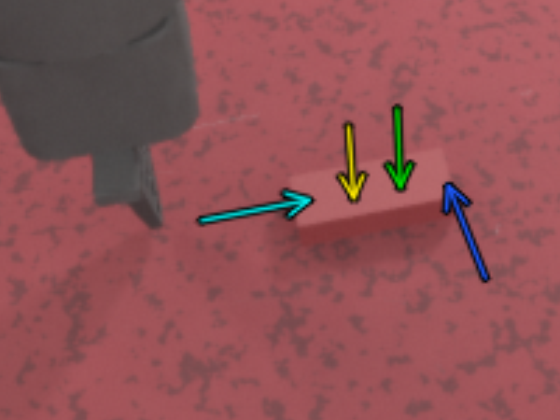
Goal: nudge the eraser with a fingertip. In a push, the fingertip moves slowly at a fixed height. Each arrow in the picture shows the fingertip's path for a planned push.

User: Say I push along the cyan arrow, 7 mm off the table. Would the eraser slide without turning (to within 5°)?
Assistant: Yes.
